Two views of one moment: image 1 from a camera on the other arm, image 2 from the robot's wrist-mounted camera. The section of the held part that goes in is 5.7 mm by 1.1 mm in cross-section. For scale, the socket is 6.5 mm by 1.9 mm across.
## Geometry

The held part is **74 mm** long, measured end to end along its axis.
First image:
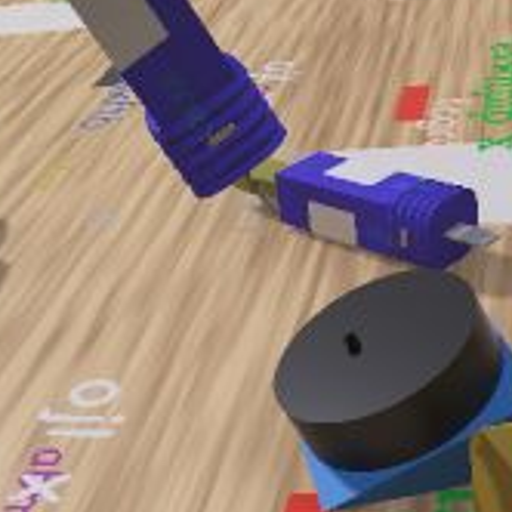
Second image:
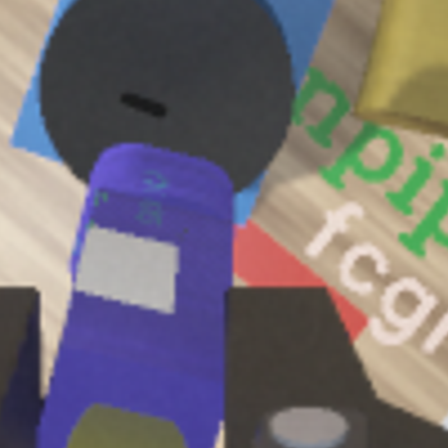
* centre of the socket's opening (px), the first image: x=352, y=344
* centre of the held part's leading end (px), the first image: x=270, y=207
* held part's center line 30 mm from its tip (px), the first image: x=145, y=26
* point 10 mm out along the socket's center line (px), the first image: x=324, y=296
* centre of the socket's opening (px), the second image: x=144, y=105
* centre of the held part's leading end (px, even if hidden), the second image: x=160, y=181
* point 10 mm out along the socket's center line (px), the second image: x=140, y=126
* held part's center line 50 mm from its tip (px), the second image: x=131, y=411
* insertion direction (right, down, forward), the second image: [0.00, -0.26, 0.97]
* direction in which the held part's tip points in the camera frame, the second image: [0.00, -0.31, 0.95]
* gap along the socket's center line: 28.8 mm
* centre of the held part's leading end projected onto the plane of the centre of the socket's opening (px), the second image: x=169, y=113
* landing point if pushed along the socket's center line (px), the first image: x=358, y=354

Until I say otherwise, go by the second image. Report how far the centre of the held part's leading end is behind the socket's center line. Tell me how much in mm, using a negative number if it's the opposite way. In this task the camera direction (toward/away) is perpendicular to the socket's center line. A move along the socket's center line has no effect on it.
+0.4

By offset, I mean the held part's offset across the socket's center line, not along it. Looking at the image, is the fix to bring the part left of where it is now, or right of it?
The fix is to bring it left.

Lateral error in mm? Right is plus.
3.5 mm

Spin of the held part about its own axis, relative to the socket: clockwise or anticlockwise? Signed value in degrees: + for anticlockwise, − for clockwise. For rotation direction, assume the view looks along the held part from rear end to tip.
+5

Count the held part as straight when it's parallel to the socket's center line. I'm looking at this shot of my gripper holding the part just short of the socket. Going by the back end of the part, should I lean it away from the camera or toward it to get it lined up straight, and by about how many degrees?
Toward the camera, 3°

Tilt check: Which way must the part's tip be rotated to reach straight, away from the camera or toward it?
The tip must be rotated 3° away from the camera.

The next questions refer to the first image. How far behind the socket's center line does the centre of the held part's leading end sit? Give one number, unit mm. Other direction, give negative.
-3.6
